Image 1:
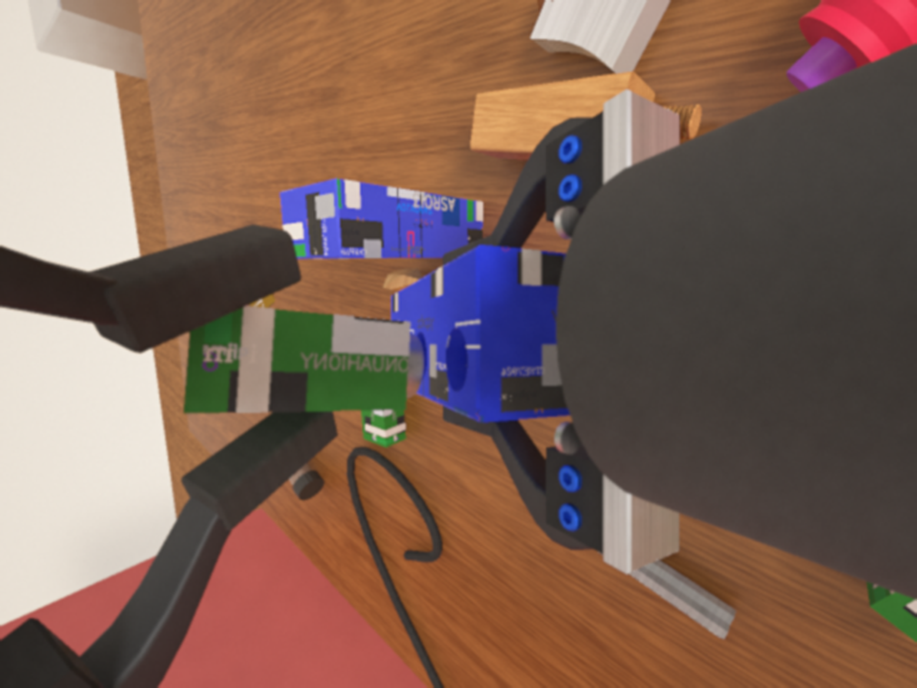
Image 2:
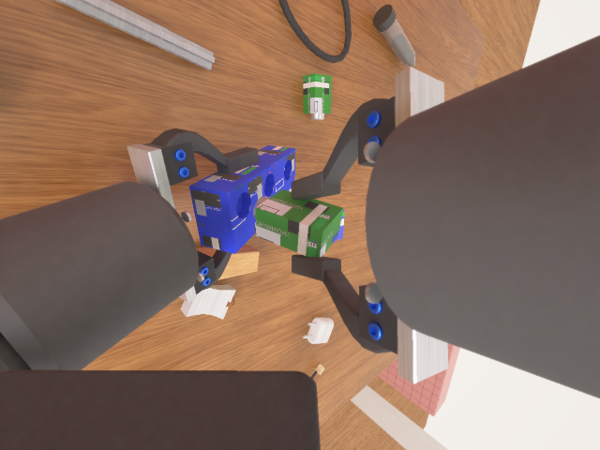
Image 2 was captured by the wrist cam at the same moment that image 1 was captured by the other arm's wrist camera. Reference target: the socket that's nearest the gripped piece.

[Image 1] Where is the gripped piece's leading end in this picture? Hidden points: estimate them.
[411, 365]
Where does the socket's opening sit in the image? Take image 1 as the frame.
[455, 359]
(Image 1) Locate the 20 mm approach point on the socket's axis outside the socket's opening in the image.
[372, 361]
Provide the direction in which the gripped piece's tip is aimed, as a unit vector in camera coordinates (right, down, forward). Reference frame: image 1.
[0.87, 0.06, 0.49]
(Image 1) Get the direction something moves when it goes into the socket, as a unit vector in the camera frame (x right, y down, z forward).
[0.94, 0.00, 0.35]
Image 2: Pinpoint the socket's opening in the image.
[244, 205]
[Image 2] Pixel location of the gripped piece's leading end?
[260, 208]
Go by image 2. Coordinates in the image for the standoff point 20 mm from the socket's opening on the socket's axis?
[276, 211]
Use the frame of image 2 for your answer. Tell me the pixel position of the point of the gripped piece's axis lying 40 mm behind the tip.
[328, 232]
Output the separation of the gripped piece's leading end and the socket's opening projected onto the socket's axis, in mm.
11.4 mm
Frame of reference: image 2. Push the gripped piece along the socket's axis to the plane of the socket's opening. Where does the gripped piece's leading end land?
[242, 205]
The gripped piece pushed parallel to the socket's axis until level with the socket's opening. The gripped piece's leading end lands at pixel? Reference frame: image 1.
[458, 364]
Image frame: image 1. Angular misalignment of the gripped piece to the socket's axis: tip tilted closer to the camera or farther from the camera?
Farther
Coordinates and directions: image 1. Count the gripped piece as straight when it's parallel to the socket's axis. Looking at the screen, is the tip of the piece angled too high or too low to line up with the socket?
Too low
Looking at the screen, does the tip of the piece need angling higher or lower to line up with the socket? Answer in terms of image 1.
Higher
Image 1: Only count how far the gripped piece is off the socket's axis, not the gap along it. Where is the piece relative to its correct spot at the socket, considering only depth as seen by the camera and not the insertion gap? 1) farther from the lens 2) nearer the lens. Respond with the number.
2
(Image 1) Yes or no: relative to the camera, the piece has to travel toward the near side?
No
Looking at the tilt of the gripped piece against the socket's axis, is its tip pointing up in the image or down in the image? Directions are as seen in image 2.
Up
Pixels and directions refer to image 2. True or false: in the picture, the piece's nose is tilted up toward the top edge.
True
